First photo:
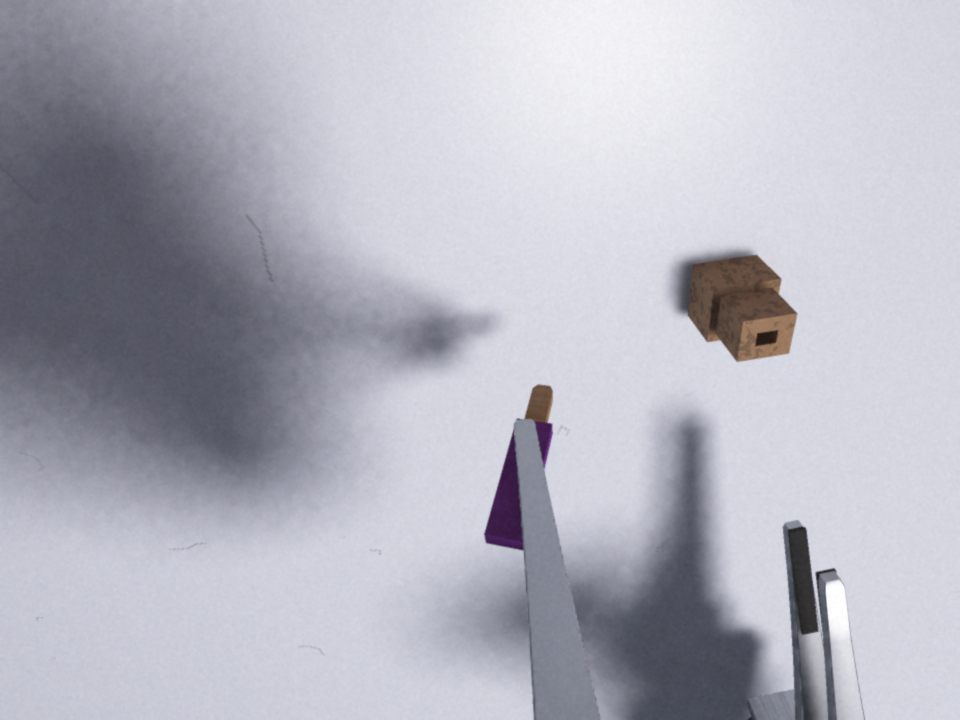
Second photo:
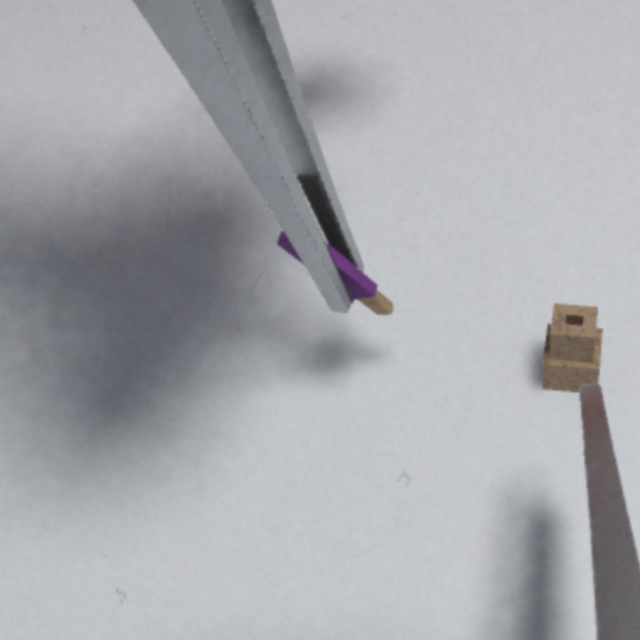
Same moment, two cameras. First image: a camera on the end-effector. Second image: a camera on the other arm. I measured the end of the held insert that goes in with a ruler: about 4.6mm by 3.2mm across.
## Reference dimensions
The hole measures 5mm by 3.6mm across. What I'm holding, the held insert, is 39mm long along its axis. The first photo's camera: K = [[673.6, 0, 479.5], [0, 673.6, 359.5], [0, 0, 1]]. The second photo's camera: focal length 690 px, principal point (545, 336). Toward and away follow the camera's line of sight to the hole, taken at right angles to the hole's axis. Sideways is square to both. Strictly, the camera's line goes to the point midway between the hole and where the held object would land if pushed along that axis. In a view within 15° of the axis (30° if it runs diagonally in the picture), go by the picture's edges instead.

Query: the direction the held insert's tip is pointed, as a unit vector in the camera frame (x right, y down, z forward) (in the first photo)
[0.25, -0.73, 0.63]

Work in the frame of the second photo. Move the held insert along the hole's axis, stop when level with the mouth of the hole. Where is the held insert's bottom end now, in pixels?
(389, 313)

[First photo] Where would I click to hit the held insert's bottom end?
(544, 387)

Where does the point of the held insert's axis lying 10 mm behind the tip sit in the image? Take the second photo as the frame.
(366, 294)

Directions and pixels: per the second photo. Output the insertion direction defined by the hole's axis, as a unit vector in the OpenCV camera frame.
[0.00, 0.62, 0.78]

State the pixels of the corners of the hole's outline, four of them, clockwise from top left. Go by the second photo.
(566, 314), (583, 315), (582, 325), (564, 324)

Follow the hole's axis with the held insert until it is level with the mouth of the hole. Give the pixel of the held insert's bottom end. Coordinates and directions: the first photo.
(543, 385)

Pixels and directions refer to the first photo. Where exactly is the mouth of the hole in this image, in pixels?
(766, 338)

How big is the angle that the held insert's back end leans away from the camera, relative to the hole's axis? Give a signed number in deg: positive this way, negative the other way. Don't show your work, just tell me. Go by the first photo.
0

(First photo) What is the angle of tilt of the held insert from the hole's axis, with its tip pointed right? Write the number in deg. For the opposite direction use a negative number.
26

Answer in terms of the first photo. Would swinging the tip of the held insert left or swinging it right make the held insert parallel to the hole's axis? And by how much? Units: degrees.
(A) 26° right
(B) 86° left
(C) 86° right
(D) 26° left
D

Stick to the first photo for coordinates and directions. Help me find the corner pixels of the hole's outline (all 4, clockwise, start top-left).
(757, 333), (778, 329), (776, 342), (755, 346)

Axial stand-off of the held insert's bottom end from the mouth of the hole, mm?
0.8 mm

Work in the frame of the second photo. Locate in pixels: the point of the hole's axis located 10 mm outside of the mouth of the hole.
(575, 296)

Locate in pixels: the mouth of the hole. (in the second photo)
(574, 320)

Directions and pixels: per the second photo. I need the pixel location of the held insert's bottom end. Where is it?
(388, 311)

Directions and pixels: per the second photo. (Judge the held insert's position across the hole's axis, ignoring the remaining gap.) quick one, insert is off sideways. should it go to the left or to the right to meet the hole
to the right
